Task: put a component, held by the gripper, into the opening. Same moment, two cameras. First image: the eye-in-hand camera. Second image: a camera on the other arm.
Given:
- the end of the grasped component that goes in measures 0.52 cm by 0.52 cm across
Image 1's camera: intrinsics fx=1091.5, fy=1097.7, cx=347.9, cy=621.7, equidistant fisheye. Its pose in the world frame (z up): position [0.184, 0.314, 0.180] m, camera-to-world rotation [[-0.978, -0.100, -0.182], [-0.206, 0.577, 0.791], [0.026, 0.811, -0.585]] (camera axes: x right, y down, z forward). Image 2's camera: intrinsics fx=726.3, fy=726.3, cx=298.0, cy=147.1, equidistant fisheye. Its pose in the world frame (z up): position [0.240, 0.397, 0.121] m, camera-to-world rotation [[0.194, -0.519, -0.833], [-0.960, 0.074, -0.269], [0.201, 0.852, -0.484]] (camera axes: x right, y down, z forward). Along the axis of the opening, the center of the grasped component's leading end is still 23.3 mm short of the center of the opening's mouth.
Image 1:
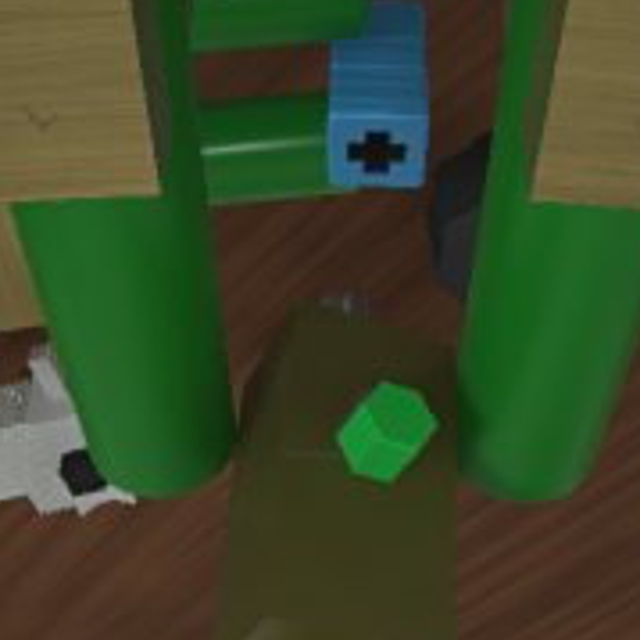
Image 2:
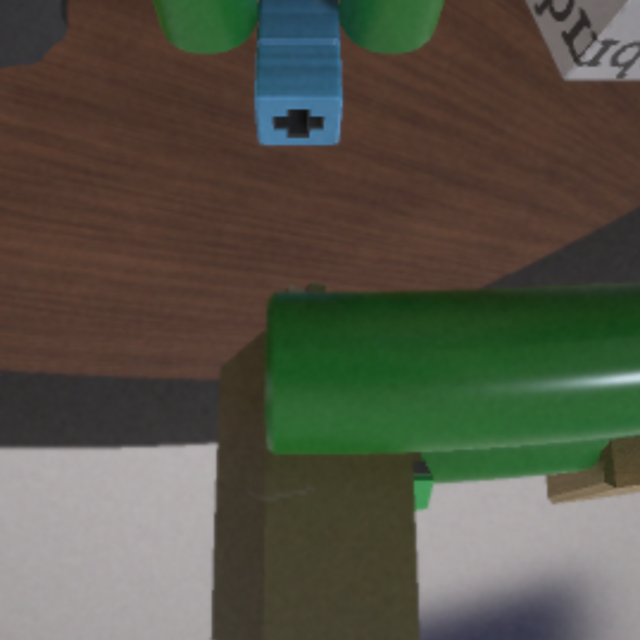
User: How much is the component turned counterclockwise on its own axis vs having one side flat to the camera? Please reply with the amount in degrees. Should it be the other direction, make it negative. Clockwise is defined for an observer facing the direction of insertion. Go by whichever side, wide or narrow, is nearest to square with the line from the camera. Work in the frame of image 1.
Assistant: -21

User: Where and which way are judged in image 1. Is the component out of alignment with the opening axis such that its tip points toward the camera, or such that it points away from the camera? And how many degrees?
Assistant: 0°

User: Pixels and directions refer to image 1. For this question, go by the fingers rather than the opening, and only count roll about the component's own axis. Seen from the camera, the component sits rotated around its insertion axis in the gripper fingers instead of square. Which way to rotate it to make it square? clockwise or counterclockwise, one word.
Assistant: counterclockwise

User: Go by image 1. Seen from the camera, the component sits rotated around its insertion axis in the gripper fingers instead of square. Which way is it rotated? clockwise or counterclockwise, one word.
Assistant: clockwise

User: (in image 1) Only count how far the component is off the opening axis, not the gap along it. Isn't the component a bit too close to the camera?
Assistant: Yes

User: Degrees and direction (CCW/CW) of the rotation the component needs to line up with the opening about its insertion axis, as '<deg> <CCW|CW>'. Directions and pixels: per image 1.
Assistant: 23 CCW

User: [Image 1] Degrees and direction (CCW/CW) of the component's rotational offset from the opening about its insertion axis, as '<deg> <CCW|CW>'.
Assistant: 23 CW
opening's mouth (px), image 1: (377, 153)
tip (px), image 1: (349, 306)
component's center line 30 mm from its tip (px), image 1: (331, 592)
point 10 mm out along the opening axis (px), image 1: (377, 216)
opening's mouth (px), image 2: (298, 123)
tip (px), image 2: (308, 292)
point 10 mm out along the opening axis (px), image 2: (298, 194)
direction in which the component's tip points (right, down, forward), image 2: [0.00, -0.83, 0.56]
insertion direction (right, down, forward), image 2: [0.00, -0.85, 0.53]
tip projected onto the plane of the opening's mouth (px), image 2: (307, 111)
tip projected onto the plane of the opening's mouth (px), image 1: (352, 145)
